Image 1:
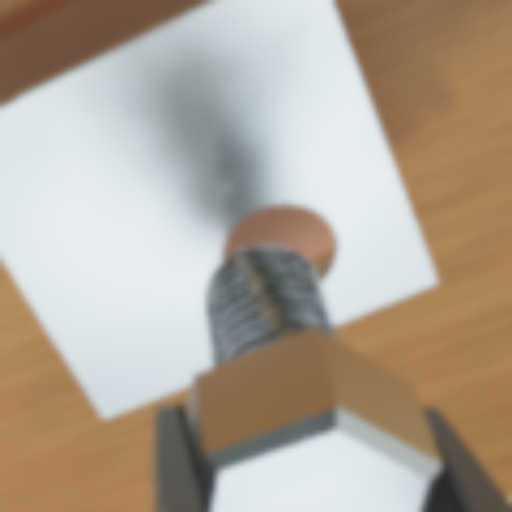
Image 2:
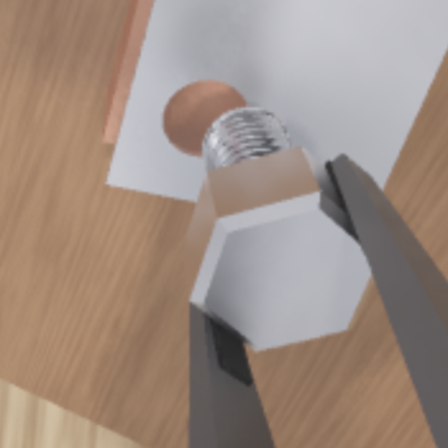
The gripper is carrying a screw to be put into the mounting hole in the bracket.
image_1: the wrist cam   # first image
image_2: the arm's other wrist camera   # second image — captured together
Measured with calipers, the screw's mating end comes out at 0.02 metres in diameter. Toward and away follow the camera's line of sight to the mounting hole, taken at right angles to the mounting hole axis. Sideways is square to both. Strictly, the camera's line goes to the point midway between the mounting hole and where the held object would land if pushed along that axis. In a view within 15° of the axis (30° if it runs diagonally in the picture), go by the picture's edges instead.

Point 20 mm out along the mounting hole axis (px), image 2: (212, 159)
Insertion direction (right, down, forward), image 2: [0.06, -0.55, 0.84]
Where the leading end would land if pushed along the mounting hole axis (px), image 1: (243, 236)
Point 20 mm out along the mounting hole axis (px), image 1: (300, 318)
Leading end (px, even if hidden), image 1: (260, 292)
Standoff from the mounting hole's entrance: 17.8 mm

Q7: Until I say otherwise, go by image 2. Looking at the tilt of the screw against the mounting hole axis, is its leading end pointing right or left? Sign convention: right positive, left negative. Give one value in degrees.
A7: -2
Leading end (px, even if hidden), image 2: (245, 144)
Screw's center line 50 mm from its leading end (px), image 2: (284, 267)
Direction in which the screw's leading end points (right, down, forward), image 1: [0.04, -0.63, 0.77]

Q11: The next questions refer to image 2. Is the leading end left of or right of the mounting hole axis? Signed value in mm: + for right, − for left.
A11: 7.8

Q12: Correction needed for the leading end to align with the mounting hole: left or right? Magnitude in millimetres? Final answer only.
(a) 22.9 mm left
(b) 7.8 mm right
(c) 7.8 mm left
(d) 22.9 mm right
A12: c
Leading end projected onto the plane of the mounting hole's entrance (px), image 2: (236, 109)
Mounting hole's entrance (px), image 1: (279, 255)
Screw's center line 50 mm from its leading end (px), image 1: (307, 495)
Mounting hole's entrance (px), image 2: (205, 119)
